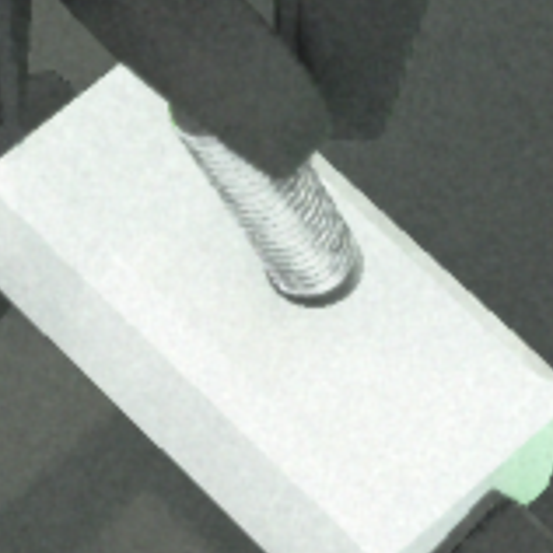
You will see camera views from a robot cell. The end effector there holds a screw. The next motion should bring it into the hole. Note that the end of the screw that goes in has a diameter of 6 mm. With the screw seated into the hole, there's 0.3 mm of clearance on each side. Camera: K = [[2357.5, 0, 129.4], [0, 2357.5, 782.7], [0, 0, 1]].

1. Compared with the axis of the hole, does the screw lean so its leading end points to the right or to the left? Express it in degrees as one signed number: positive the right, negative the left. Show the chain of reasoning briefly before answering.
Leading end at [313, 257]
20 mm back along its center line: [208, 87]
If it were straight, that would be at [333, 74]
The difference has a component of 123.9 px to the left
At about 17.52 px/mm, that's 123.9 / 17.52 = 7.1 mm
Its back end leans asin(7.1 / 20) = 21° that way, so its leading end points to the right
Answer: +21
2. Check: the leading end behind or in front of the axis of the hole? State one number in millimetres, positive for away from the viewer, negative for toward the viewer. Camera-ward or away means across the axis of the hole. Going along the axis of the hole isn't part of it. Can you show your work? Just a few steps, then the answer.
Leading end at [313, 257], hole at [314, 263]
Gap along the axis ≈ 3.2 mm
Pushed straight in, it lands at [310, 282]
Its miss has a component of 19.3 px toward the viewer
Scale that way ≈ 13.36 px/mm
Offset = 19.3 / 13.36 = 1.4 mm
Answer: -1.4
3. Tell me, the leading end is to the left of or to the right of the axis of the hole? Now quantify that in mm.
0.1 mm left
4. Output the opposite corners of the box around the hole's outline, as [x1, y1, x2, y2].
[264, 219, 363, 307]
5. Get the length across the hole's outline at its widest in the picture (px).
100
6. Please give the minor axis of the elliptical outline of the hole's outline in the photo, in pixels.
88
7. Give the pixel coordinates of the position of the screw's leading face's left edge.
[271, 260]
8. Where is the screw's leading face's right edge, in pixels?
[356, 253]
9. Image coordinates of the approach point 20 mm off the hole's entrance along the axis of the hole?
[334, 86]
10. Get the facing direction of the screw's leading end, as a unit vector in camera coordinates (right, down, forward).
[0.37, 0.29, 0.88]
